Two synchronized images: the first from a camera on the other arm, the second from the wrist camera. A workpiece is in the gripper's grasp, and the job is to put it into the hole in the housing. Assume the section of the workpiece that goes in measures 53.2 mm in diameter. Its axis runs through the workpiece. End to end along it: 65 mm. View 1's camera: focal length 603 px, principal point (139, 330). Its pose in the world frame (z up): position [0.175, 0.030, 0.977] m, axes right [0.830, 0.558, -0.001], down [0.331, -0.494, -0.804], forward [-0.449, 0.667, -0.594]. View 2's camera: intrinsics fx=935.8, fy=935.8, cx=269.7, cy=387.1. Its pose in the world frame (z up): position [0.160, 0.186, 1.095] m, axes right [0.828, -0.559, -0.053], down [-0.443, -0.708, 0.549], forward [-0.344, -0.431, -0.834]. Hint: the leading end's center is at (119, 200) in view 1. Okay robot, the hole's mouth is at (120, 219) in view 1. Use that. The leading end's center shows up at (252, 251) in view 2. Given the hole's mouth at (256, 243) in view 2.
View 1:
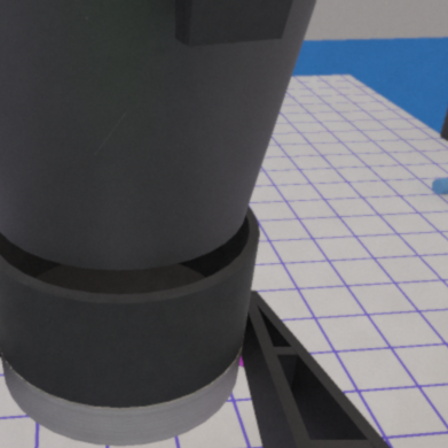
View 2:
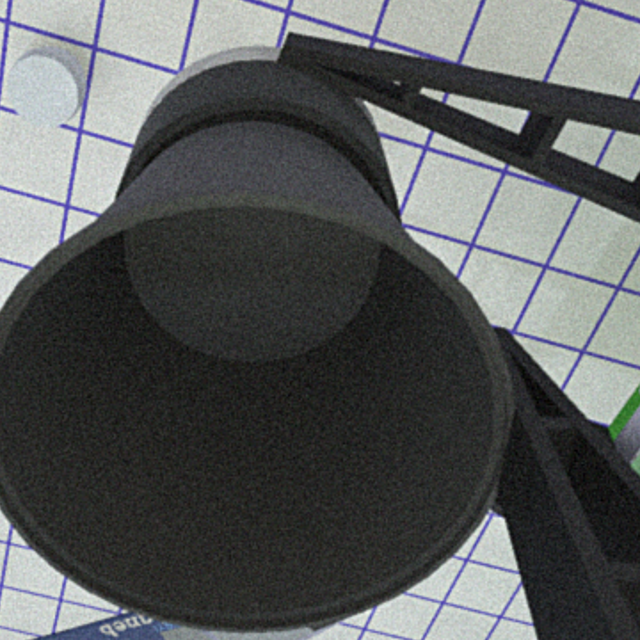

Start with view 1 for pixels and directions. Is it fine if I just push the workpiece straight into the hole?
Yes. It's lined up and straight, so slide it straight in.
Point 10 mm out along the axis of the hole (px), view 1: (120, 175)
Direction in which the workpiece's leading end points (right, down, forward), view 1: [-0.01, 0.78, 0.63]
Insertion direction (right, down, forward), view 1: [-0.01, 0.78, 0.63]
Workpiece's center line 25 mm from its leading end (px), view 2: (249, 312)
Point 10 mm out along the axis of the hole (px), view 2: (255, 265)
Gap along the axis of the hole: 4.0 mm
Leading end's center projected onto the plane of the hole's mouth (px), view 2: (252, 243)
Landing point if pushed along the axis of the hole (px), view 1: (119, 217)
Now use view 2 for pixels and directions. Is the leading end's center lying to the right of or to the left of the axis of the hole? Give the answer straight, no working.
Left
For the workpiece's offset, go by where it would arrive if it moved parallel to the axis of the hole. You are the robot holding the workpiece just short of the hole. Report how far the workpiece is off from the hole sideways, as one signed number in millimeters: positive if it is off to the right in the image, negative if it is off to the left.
-0.8 mm
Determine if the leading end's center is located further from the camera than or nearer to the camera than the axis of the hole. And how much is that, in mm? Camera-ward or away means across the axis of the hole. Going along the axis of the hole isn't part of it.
0.0 mm
